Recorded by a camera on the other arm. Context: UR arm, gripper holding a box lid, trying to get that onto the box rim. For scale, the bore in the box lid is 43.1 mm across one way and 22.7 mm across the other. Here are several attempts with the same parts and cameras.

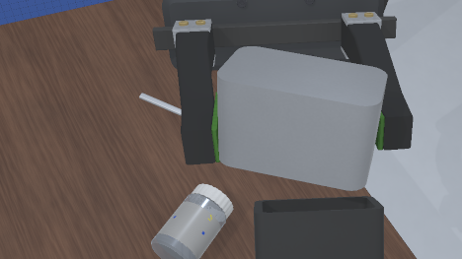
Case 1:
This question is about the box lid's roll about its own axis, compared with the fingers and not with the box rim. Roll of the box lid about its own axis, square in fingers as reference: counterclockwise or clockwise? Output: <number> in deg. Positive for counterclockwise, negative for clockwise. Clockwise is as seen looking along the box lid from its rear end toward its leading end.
-19
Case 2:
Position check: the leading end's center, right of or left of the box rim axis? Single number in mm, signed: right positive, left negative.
-6
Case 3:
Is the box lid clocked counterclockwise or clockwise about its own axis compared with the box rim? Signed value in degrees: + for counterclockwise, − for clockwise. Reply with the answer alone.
-17
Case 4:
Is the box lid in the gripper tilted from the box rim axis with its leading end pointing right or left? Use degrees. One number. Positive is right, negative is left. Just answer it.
-6
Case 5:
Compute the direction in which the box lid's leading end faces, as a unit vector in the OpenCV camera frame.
[-0.10, 0.81, 0.57]
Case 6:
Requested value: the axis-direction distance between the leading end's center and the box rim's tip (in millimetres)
17

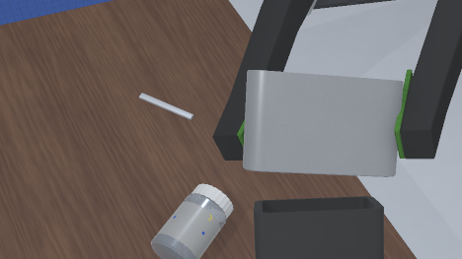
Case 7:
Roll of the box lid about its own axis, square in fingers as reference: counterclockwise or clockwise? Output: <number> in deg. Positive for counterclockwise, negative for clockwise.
28
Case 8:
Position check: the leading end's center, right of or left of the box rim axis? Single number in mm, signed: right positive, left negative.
0
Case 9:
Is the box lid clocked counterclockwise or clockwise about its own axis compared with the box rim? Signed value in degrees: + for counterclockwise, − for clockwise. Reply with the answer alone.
3
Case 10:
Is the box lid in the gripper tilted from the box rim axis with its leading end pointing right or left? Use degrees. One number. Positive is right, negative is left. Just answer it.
-5
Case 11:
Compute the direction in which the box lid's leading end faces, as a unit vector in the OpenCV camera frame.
[-0.07, 0.99, 0.13]
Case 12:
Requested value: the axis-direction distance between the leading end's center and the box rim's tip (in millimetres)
13

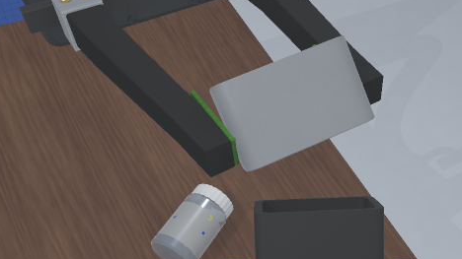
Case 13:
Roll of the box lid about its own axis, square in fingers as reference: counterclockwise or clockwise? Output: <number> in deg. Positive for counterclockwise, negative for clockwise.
-14
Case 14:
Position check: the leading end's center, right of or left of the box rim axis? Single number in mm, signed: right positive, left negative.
-3
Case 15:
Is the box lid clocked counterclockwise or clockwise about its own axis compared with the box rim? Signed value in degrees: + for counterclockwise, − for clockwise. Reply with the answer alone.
7
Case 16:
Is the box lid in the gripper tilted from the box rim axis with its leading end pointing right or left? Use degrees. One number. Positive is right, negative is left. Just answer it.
21
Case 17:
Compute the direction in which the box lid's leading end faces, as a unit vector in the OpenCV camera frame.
[0.37, 0.91, 0.16]
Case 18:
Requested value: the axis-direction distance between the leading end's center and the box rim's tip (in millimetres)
20

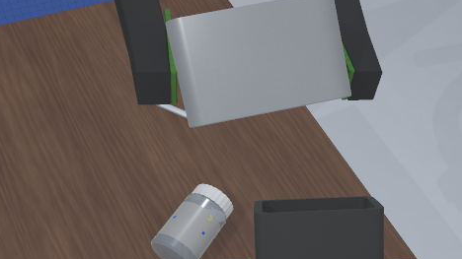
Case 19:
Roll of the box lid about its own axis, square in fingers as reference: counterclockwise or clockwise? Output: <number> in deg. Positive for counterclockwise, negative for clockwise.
-12
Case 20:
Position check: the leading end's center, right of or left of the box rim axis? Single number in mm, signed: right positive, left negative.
-14
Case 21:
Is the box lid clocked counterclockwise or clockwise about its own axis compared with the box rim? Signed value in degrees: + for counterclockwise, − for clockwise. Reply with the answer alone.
0
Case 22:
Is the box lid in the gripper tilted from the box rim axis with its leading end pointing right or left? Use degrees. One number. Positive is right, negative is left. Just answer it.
10
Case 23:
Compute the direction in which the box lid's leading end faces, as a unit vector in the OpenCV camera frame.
[0.19, 0.97, 0.14]
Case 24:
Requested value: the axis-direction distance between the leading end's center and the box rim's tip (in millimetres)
32

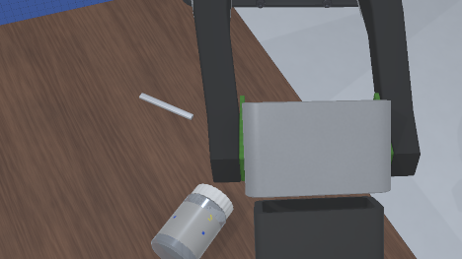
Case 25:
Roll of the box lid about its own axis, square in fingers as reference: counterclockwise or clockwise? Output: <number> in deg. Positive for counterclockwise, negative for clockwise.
0
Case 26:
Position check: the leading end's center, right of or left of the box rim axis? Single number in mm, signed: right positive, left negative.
0
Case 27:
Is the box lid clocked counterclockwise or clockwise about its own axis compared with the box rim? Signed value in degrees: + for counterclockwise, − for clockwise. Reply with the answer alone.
0
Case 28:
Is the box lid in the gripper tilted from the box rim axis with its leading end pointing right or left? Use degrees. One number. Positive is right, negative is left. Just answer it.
0
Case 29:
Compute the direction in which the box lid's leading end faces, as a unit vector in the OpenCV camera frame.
[0.02, 0.99, 0.13]
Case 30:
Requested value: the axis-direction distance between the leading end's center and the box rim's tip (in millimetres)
6

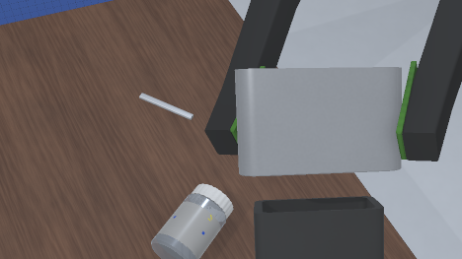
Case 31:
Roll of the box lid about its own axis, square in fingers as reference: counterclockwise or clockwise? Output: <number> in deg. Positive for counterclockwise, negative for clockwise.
28
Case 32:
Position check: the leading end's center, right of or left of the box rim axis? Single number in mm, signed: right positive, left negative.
0
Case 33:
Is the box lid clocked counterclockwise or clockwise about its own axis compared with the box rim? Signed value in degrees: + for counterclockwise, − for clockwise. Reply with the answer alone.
2
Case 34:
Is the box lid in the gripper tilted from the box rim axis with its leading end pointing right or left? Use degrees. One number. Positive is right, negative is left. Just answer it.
0
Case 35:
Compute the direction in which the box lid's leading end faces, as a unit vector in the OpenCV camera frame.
[0.02, 0.99, 0.13]
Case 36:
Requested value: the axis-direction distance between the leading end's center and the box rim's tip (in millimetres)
15

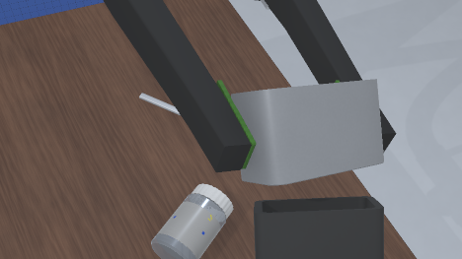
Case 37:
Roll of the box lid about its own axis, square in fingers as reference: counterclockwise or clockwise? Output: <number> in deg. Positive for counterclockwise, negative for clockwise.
0
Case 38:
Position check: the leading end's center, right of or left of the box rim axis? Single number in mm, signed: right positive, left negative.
-1
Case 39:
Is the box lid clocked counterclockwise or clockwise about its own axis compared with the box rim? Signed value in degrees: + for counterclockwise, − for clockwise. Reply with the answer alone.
30
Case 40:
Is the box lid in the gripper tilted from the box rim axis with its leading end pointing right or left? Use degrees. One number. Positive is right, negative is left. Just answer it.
5
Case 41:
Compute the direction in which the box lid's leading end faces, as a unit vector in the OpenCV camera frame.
[0.10, 0.98, 0.14]
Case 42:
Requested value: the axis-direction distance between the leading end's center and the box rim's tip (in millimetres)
11

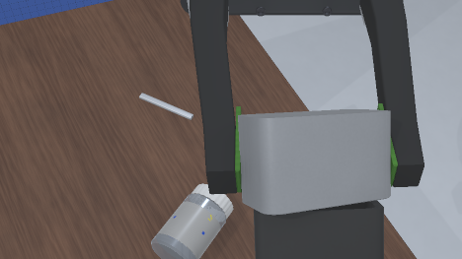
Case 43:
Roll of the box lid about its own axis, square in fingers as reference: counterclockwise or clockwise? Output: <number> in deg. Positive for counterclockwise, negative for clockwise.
22
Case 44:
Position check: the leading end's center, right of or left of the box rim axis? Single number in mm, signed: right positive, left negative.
0
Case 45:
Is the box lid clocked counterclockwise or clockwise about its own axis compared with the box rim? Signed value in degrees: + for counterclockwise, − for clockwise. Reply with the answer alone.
22
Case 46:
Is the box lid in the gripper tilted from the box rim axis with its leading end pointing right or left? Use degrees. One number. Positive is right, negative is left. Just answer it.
0
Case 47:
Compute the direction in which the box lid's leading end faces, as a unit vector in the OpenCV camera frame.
[0.03, 0.99, 0.15]
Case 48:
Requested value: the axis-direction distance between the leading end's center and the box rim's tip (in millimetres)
2
